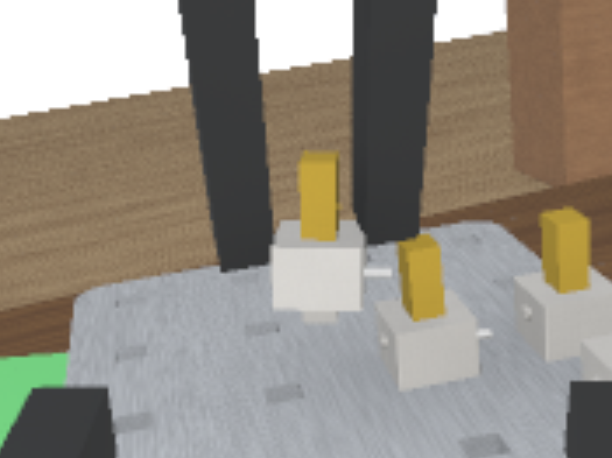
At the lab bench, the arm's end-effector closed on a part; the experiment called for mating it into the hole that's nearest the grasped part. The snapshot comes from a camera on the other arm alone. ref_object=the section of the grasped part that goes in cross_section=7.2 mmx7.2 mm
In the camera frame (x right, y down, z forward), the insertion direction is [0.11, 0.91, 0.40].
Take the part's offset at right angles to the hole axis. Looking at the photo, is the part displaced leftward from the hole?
No

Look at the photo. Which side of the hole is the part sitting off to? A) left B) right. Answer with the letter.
B

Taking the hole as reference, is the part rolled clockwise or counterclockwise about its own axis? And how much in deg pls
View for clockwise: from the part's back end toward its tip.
Hard to tell from this view: probably between 31° clockwise and 18° counterclockwise. I'd look again from closer, or from another side.

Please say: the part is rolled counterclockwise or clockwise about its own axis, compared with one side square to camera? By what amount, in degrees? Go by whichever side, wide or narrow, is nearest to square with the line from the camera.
Hard to tell from this view: probably between 25° clockwise and 23° counterclockwise. A closer look or another angle would help.

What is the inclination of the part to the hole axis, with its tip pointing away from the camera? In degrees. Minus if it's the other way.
-1

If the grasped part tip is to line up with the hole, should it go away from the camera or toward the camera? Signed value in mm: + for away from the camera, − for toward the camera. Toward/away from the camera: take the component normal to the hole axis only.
1.4

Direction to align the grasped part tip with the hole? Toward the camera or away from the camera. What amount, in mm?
away, 1.4 mm

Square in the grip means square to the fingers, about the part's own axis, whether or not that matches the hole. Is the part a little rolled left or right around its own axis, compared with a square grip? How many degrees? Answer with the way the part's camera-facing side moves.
Unclear from this view: probably between 31° left and 17° right. I'd look again from closer, or from another side.

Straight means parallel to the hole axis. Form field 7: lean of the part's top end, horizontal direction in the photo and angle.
Right, 6°

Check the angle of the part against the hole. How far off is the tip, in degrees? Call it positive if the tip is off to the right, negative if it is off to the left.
-6°
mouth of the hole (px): [283, 393]
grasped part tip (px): [321, 317]
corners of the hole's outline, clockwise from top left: [263, 389], [299, 382], [305, 397], [268, 405]
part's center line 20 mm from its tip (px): [320, 225]
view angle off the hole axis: 63°
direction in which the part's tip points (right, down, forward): [0.00, 0.93, 0.38]
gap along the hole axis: 17.1 mm
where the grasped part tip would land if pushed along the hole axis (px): [331, 389]
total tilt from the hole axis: 7°
